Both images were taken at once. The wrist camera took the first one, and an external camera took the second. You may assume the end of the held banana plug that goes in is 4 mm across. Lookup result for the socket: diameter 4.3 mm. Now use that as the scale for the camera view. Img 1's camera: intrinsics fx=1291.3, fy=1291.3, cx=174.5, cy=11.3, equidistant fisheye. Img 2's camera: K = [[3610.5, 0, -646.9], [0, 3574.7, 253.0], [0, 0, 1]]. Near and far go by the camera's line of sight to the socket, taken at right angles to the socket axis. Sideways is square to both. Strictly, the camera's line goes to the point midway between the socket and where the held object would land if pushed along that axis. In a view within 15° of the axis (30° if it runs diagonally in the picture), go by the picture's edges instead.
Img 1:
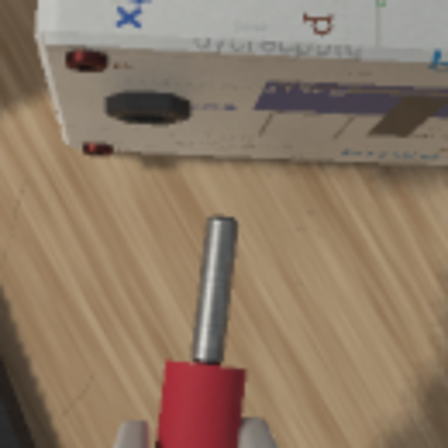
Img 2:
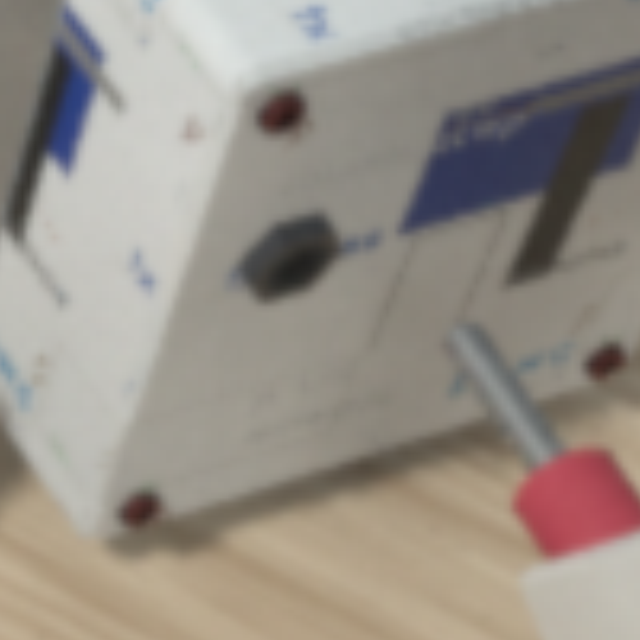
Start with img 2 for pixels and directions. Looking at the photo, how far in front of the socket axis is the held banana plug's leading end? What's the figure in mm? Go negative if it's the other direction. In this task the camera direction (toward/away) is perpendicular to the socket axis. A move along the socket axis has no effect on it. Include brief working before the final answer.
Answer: Img 2: leading end at (458, 332), socket at (298, 268)
Img 1: leading end at (223, 217), socket at (147, 118)
Let g be the gap along the axis, d the offset away from img 2's camera, and s the offset to the right in img 2
s ≈ 7.7 mm
In img 2 it looks 13.1 mm out along the axis: 0.88 g + 0.48 d - 0.01 s = 13.1
In img 1 it looks 9.7 mm across the axis (right is positive): 0.59 d + 0.81 s = 9.7
Solving: g = 11.8 mm, d = 5.9 mm
Answer: -5.9
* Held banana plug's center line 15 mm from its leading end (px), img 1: (209, 340)
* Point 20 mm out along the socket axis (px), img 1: (139, 281)
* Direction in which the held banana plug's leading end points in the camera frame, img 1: [0.12, -0.96, 0.27]
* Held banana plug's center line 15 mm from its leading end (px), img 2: (544, 457)
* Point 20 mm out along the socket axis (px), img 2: (420, 426)
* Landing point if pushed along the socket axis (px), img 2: (387, 242)
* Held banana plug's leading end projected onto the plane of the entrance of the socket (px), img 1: (226, 122)
